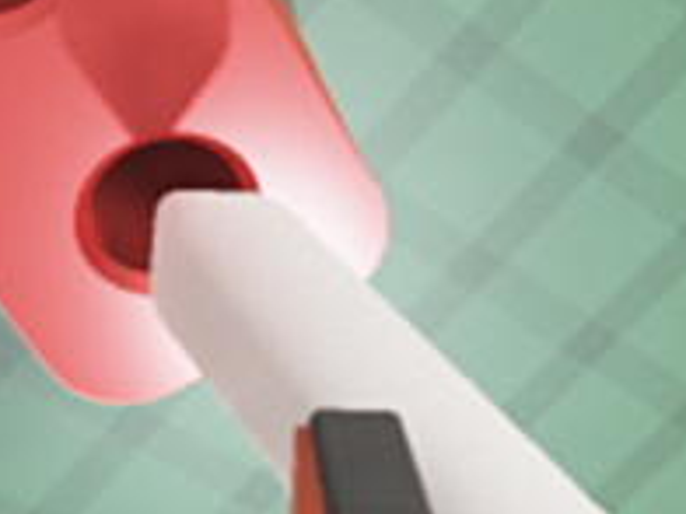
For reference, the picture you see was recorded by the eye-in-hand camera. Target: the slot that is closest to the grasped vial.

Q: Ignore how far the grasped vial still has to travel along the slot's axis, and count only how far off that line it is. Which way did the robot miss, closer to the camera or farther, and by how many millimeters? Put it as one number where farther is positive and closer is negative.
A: -4.9 mm
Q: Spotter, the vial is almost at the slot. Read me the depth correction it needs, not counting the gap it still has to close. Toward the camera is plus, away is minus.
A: -4.9 mm
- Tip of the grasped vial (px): (176, 211)
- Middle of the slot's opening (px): (169, 216)
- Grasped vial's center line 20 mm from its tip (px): (252, 297)
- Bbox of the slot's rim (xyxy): [89, 145, 247, 284]
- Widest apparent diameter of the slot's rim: 160 px
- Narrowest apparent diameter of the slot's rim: 136 px
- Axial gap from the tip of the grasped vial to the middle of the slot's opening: 7.4 mm
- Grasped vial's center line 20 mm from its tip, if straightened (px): (207, 319)
